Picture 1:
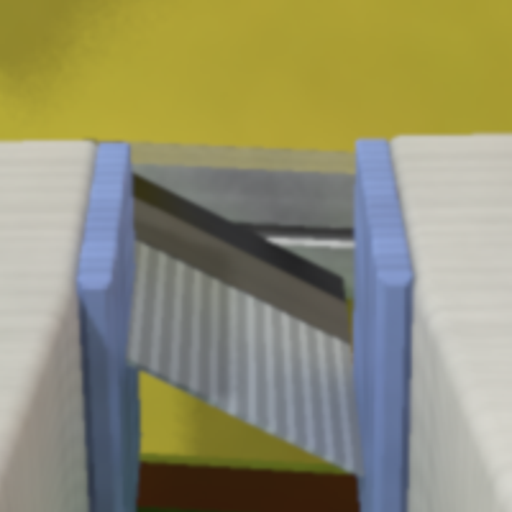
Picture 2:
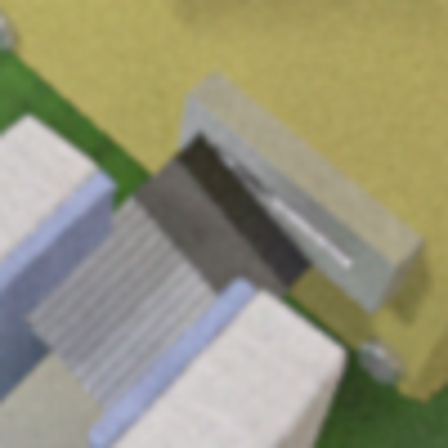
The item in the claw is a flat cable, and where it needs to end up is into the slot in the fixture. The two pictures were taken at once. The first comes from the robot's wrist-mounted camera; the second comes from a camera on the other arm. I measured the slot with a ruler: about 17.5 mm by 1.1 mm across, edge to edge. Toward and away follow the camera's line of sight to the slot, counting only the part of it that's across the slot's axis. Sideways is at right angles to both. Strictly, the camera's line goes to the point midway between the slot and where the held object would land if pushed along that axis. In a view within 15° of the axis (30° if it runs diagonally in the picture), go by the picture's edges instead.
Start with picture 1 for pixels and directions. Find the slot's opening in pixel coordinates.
[258, 232]
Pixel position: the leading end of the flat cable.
[235, 227]
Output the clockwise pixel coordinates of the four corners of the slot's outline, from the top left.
[136, 219], [382, 231], [381, 245], [136, 232]
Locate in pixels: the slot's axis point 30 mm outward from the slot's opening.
[227, 445]
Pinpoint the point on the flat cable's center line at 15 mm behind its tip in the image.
[236, 327]
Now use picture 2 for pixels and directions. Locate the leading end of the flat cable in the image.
[256, 198]
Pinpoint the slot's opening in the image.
[279, 202]
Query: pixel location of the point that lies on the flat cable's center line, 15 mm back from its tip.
[154, 300]
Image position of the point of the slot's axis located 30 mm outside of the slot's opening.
[54, 396]
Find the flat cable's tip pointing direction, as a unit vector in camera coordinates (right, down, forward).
[0.69, -0.64, 0.34]
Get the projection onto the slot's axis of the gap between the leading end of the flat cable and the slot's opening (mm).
1.9
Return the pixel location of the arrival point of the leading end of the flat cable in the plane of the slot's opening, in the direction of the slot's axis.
[269, 186]
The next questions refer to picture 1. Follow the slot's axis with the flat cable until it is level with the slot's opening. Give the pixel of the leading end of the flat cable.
[237, 217]
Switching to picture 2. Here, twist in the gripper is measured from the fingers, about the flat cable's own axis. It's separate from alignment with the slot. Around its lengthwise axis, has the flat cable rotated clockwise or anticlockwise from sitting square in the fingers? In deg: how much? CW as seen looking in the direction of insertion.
30° clockwise
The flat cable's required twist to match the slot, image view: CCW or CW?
CCW
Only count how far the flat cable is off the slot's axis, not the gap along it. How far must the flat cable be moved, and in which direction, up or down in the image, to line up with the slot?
1.8 mm down
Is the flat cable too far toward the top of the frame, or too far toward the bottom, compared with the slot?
Too far toward the top
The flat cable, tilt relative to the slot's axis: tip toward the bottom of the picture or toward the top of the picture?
up
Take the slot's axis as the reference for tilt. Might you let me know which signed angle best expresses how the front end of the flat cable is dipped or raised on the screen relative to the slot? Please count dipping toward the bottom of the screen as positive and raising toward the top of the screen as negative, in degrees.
-4°
